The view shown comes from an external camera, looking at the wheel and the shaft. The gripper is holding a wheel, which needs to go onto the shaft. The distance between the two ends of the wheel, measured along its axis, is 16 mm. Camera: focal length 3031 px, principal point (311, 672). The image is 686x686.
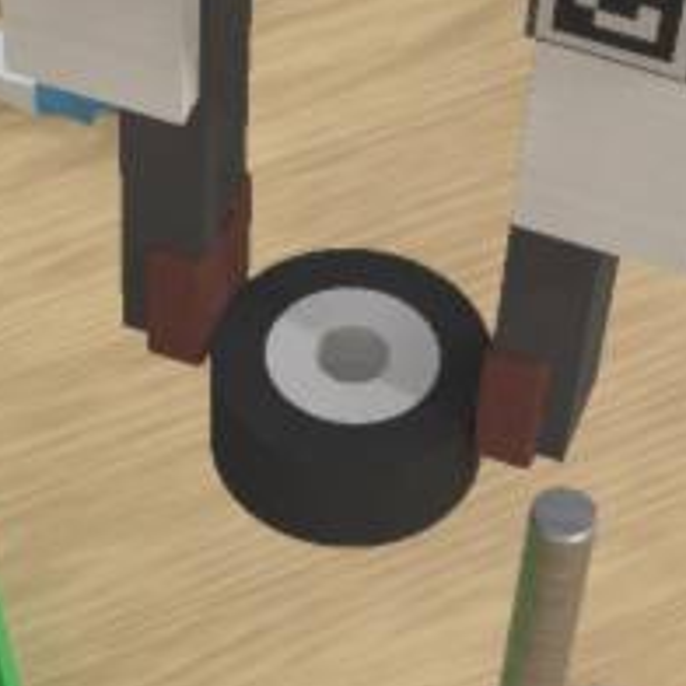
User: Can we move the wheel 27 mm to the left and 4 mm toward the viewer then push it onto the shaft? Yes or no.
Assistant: No. That move goes the wrong way. Shift the wheel 27 mm to the right and 4 mm toward the viewer. Then push it straight on.
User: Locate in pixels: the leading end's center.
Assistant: (346, 441)
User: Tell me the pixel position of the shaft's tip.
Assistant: (564, 512)
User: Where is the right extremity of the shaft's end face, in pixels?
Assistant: (594, 516)
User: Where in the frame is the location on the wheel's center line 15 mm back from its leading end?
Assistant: (352, 361)
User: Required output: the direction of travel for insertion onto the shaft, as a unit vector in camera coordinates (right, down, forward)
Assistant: [-0.04, 0.55, 0.83]
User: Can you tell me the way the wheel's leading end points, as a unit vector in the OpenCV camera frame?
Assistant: [-0.04, 0.56, 0.83]
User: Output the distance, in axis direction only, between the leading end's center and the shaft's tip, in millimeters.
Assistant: 3 mm
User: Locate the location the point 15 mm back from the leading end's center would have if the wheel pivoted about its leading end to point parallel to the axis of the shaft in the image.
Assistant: (352, 361)
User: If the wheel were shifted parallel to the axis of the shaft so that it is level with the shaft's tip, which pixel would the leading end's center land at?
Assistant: (344, 457)
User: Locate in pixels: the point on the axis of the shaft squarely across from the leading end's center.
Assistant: (567, 497)
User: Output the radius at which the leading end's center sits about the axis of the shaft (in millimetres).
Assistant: 27 mm
